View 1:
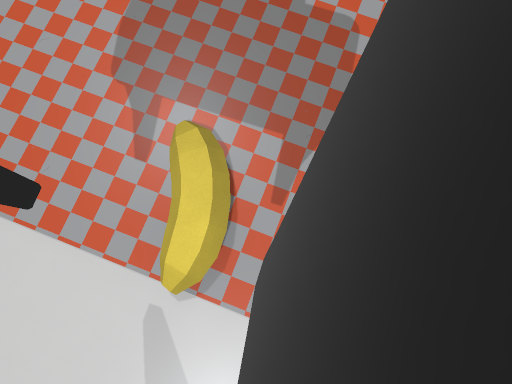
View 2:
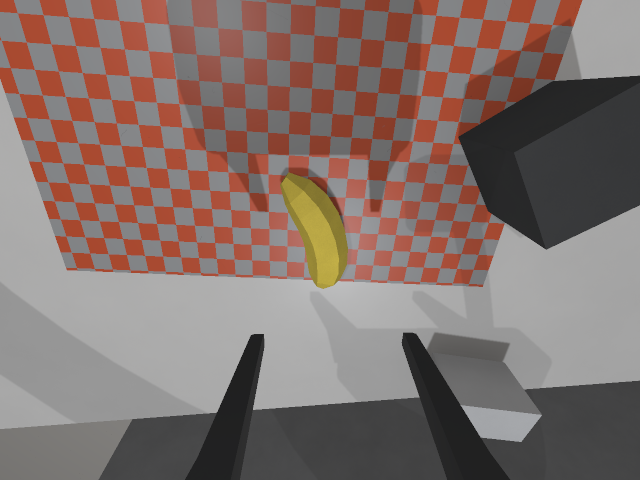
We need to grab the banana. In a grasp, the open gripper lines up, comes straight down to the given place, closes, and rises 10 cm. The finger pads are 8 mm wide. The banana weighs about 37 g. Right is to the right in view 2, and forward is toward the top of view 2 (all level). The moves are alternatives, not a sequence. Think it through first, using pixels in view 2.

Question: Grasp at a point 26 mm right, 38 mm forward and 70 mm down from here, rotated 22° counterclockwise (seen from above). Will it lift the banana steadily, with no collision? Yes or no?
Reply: Open fingertips: [319, 235] and [419, 198]
Their height above the table: 15 mm
Way in: a finger hits the banana at [313, 246].
Answer: No

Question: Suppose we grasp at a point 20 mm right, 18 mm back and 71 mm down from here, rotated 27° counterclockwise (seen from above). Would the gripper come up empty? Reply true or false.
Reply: Open fingertips: [312, 305] and [398, 269]
Their height above the table: 14 mm
Way in: clear.
Between the pads: nothing. They close 6 mm to the side of it.
Answer: true

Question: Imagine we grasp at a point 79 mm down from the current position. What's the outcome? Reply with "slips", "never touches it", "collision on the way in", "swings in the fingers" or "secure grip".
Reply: Open fingertips: [280, 261] and [374, 261]
Their height above the table: 6 mm
Way in: clear.
The fingers overlap it by 19 mm from their tips.
Width at the pads: 28 mm
Once gripped, the pads press on it head-on.
Weight: about 37 g
Center of mass: [319, 236], 23 mm horizontally from the middle of where it's gripped
The pads can hold that.
Answer: secure grip

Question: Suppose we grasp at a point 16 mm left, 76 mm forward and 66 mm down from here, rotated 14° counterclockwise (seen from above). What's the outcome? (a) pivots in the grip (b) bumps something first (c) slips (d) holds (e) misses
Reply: Open fingertips: [245, 174] and [360, 146]
Their height above the table: 19 mm
Way in: clear.
Between the pads: nothing. They close 13 mm to the side of it.
Answer: e

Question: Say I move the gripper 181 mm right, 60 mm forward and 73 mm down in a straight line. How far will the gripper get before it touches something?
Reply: Path of the gripper's tip: [333, 338] to [607, 182]
Height above the table: 85 mm to 12 mm
After 160 mm, a finger hits the plastic cube at [538, 222].
Answer: About 160 mm

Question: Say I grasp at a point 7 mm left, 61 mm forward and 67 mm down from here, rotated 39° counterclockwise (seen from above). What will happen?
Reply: Open fingertips: [276, 218] and [364, 148]
Their height above the table: 19 mm
Way in: clear.
The fingers overlap it by 5 mm from their tips.
They meet a corner or a slope.
That's too steep for friction to hold.
Answer: It slips out of the fingers as they lift.
